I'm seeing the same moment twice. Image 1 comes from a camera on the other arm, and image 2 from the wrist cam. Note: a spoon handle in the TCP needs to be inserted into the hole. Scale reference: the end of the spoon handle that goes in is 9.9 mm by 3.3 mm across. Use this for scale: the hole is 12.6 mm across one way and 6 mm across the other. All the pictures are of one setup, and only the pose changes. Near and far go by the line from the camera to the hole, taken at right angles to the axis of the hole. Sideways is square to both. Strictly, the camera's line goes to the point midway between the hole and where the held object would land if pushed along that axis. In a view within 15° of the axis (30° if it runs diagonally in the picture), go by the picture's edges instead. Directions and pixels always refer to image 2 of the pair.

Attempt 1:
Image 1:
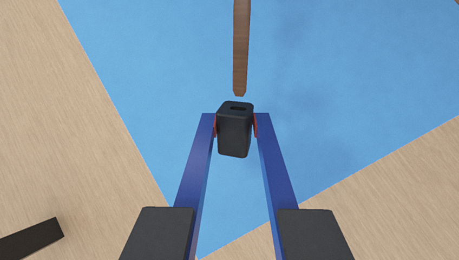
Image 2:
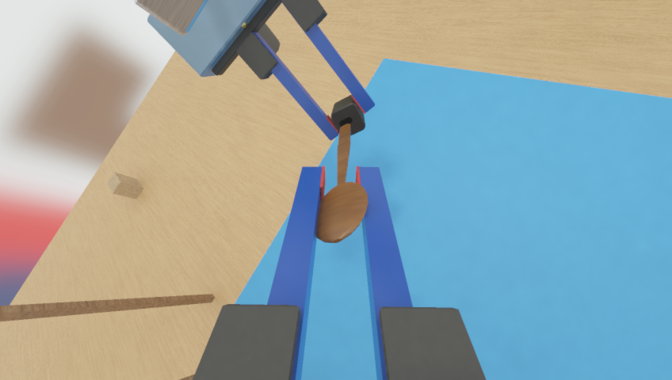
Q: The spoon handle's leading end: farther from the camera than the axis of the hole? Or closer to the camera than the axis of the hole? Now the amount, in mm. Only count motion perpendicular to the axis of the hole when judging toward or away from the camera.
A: 0.5 mm farther

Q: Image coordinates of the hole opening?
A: [345, 122]

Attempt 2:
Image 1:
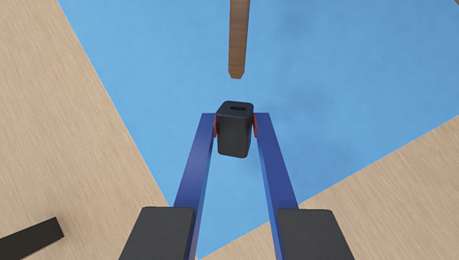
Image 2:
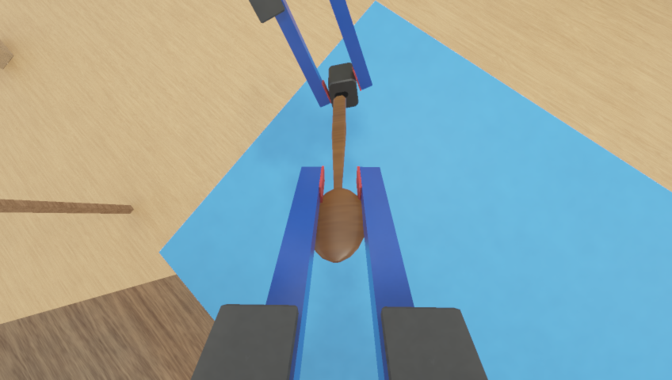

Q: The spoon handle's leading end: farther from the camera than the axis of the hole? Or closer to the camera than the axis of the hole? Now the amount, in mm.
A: 11.6 mm closer

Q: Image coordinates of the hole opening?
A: [341, 95]

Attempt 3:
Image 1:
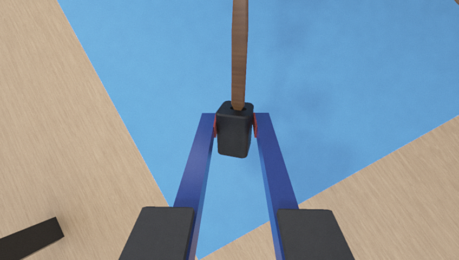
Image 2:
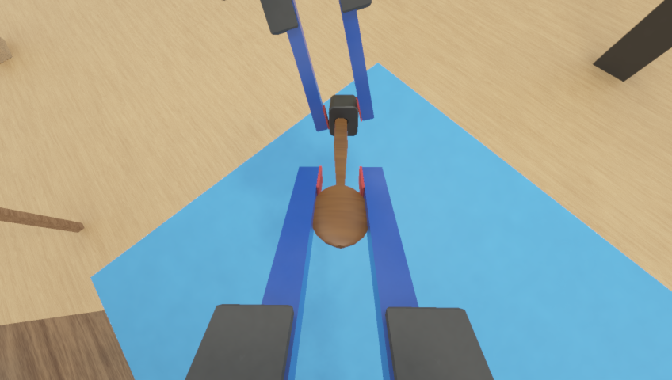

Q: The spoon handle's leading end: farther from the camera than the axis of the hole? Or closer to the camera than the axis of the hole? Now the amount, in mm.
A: 2.1 mm closer

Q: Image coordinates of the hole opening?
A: [341, 121]

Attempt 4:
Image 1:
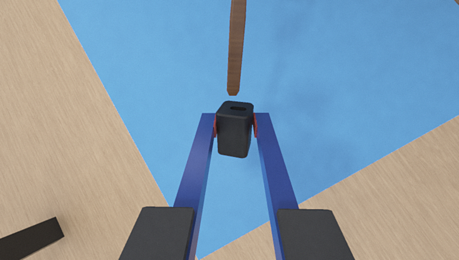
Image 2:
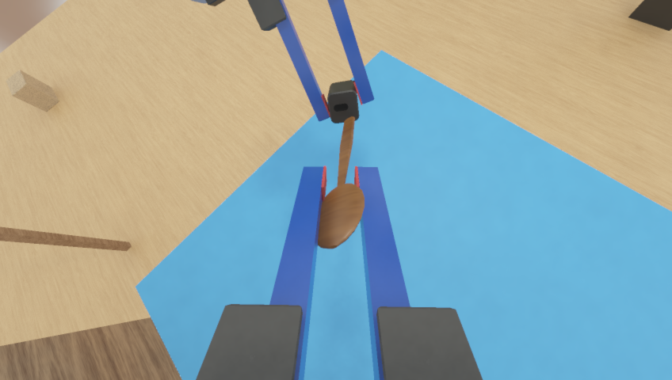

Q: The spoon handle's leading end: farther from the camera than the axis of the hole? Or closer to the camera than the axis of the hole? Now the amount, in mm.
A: 7.5 mm farther

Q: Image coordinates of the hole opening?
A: [340, 107]

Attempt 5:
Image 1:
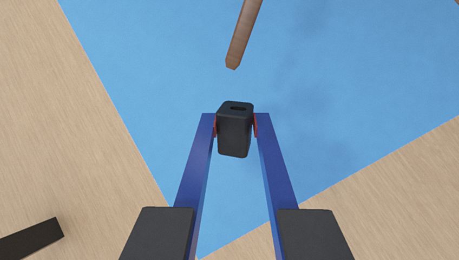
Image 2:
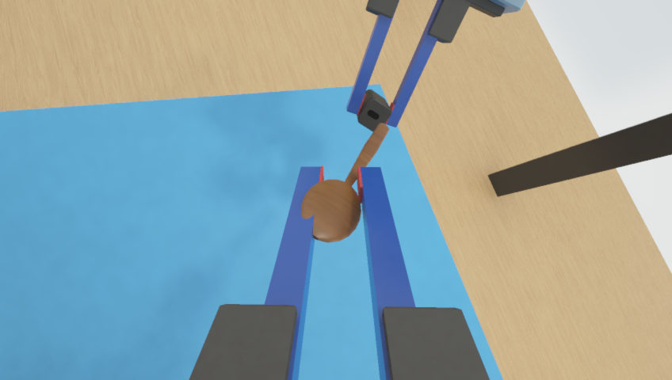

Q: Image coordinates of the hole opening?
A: [373, 114]

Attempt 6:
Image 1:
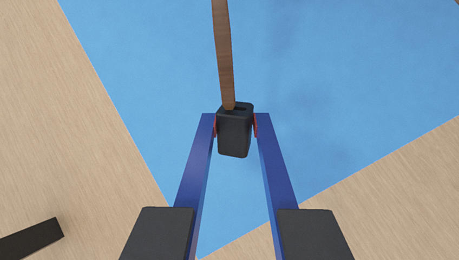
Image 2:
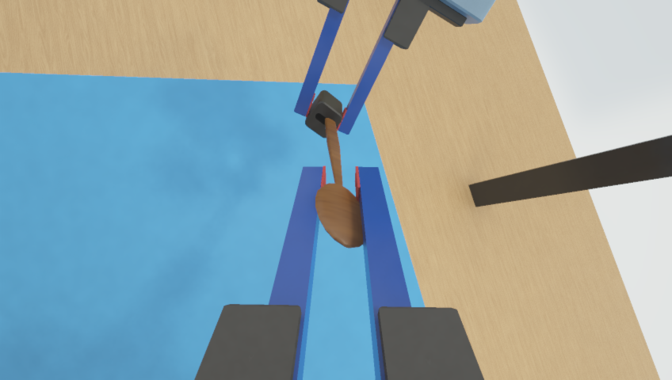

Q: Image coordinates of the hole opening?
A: [321, 119]
